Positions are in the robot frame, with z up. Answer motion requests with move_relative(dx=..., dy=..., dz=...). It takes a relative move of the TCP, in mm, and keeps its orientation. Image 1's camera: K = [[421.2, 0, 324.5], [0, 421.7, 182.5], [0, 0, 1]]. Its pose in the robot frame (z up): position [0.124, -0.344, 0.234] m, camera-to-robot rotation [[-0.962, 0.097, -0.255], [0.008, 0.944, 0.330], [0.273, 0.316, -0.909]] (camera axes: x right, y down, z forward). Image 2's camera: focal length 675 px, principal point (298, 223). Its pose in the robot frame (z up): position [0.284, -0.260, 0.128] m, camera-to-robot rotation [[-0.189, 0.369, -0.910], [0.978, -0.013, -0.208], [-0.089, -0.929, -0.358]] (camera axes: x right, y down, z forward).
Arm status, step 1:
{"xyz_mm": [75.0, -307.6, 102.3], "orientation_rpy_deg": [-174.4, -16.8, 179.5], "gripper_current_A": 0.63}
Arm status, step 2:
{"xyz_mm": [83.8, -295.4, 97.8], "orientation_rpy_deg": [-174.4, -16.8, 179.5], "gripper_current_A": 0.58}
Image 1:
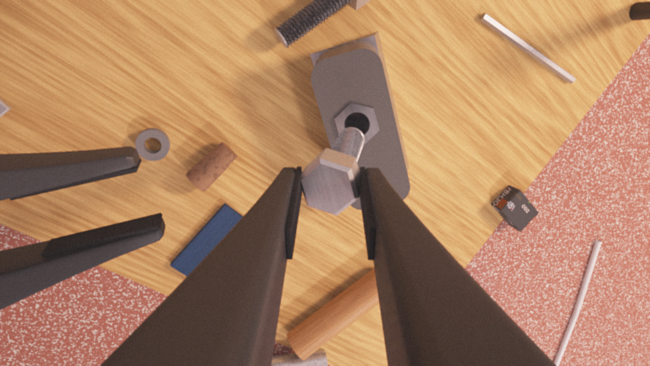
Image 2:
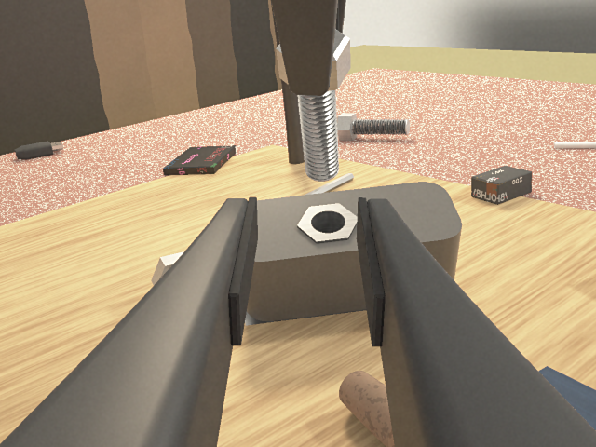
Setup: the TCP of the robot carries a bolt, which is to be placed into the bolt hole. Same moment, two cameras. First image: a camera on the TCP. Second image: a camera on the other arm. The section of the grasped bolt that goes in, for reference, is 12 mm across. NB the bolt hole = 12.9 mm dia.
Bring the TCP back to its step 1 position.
move_relative(dx=-8.8, dy=-12.2, dz=4.5)
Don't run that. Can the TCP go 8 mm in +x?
move_relative(dx=8.0, dy=0.0, dz=0.0)
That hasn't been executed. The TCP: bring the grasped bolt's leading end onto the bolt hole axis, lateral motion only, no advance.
move_relative(dx=-2.7, dy=1.1, dz=0.8)
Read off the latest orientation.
[-174.4, -16.8, 179.5]
